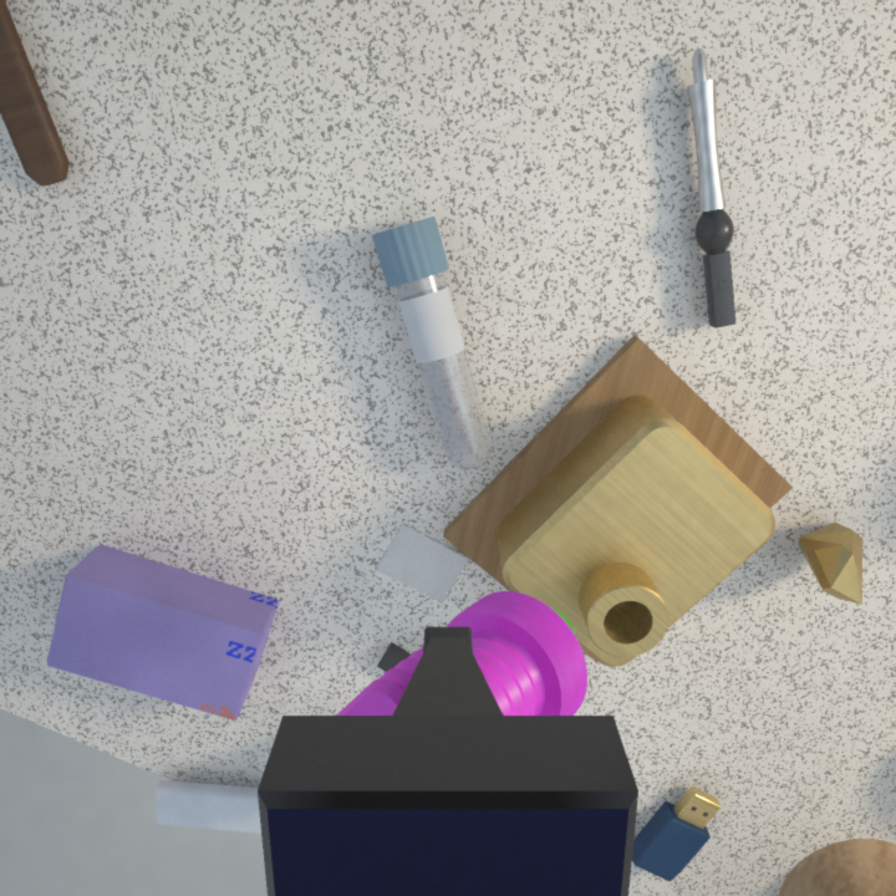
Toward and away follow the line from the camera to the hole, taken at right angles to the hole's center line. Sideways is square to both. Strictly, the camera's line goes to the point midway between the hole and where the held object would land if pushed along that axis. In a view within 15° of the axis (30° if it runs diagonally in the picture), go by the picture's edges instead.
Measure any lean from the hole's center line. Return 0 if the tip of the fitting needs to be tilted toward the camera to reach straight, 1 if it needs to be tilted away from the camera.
0

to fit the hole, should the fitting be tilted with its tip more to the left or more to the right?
left

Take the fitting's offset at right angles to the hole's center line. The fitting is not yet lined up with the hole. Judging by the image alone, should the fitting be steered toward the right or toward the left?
Toward the right

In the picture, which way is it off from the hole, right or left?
left

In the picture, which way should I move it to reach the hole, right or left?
right

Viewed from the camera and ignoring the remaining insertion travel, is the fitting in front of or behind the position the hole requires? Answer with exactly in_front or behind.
in_front
